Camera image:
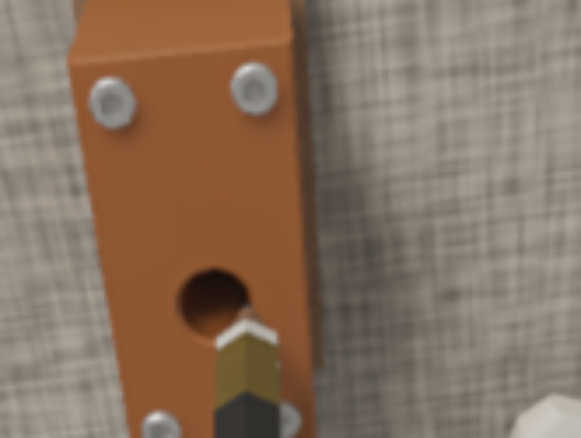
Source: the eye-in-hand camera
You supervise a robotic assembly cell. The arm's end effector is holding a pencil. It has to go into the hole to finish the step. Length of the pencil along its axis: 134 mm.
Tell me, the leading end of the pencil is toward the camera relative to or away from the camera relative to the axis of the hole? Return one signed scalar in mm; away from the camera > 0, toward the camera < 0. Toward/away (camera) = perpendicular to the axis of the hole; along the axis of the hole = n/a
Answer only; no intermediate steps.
-1.8

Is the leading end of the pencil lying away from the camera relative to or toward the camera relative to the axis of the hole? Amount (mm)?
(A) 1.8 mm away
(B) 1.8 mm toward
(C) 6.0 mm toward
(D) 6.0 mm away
B

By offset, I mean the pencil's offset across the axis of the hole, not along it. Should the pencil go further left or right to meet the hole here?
left

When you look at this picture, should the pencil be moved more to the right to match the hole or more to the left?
left

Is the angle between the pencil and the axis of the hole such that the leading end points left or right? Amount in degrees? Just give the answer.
0°

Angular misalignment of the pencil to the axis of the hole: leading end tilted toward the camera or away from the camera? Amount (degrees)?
0°
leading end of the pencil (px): (248, 306)
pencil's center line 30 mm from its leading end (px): (248, 400)
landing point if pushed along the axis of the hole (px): (248, 296)
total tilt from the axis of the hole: 0°
